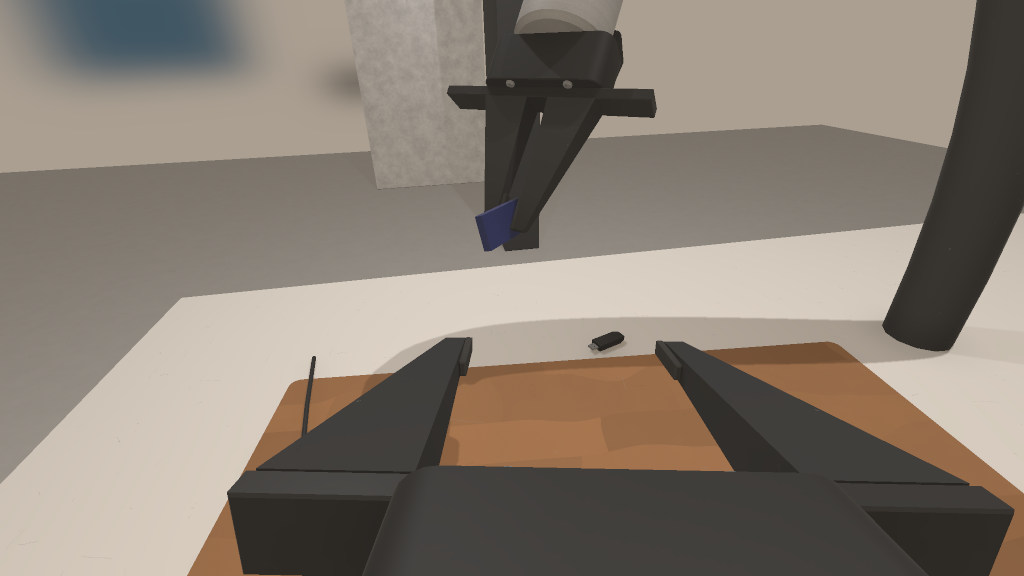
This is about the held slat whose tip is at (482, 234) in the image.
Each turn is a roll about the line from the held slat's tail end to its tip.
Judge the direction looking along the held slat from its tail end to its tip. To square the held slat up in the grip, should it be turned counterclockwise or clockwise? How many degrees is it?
Counterclockwise, 16°
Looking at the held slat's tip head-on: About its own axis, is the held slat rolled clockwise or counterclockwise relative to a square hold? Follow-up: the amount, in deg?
Counterclockwise, 16°
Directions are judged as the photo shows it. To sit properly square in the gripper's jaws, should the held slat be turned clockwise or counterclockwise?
Clockwise
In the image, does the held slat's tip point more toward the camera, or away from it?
Toward
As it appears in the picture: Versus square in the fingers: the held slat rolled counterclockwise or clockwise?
Counterclockwise
